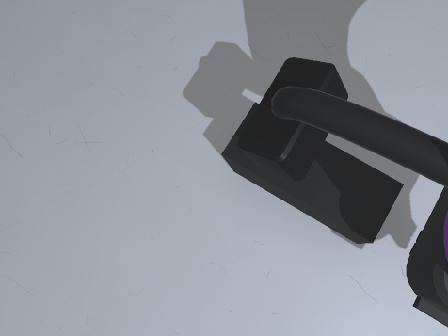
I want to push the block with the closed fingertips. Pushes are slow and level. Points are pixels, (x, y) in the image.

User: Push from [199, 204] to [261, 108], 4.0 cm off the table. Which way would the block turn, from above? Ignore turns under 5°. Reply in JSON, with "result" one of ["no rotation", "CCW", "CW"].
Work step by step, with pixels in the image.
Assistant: In the image, it goes mostly up.
The center of mass is at [309, 177].
The push's line passes left of the center of mass.
Pushing up, left of the center of mass, turns it clockwise.
Answer: {"result": "CW"}
